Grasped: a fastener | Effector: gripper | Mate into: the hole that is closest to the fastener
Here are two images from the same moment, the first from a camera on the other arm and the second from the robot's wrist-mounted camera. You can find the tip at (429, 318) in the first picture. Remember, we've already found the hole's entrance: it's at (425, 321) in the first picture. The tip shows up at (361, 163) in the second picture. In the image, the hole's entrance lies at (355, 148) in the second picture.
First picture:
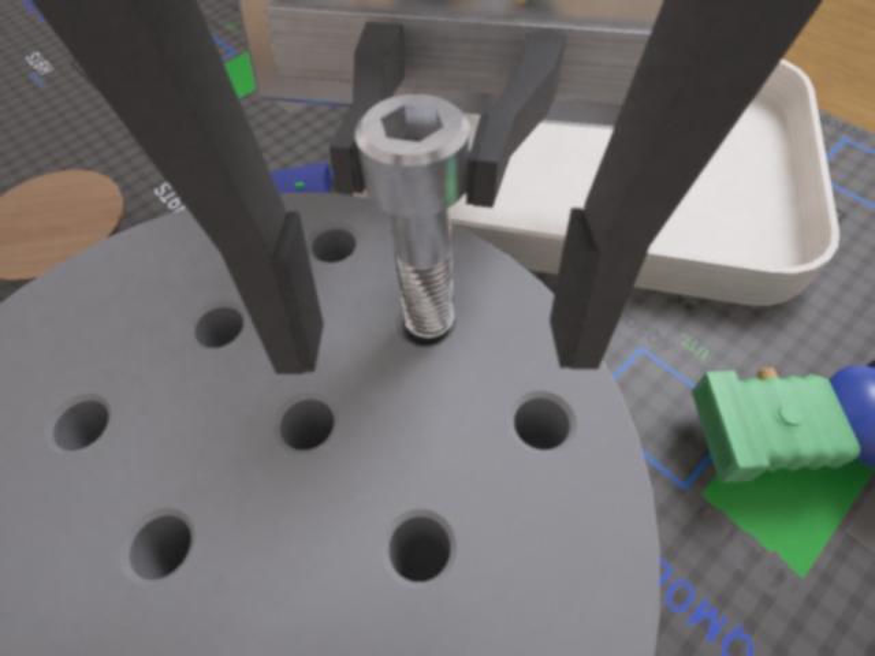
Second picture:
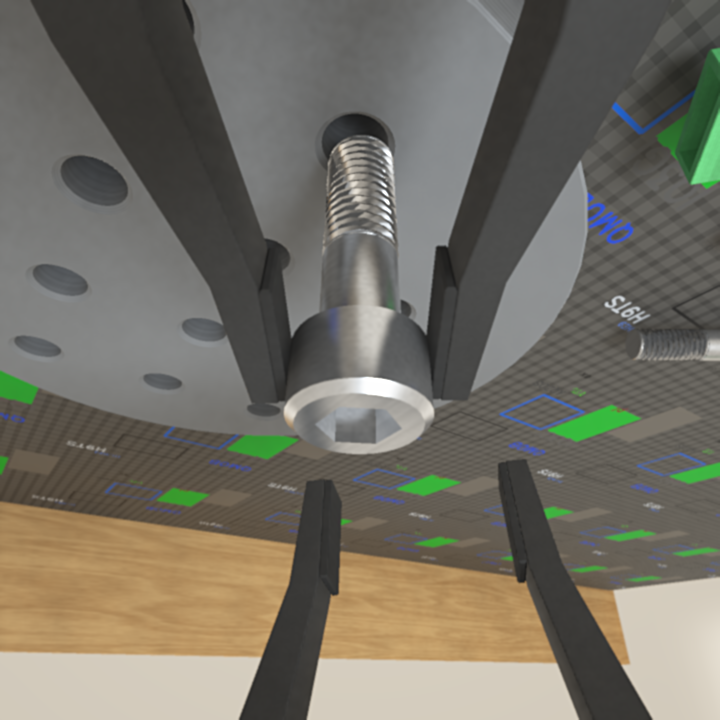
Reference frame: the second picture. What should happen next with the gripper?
Swing the fastener's tail end 3° further from the camera, pivoting on its tip. Move the fastener 2 mm to the left and 1 mm nearer to the camera. Then guide it straight in.
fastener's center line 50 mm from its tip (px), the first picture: (418, 197)
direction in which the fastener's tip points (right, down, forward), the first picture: [0.04, 0.58, 0.81]
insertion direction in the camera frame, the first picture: [0.04, 0.53, 0.85]
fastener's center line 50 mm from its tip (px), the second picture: (359, 327)
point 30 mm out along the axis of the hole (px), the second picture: (354, 239)
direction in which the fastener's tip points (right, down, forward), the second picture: [0.01, -0.82, 0.57]
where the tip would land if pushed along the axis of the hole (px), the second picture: (361, 152)
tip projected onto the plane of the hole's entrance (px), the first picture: (429, 325)

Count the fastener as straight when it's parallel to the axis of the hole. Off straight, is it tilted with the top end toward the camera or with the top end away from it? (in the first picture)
Top away

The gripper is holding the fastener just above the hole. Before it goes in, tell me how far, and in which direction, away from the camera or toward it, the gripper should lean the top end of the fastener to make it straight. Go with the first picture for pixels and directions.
3 degrees, toward the camera
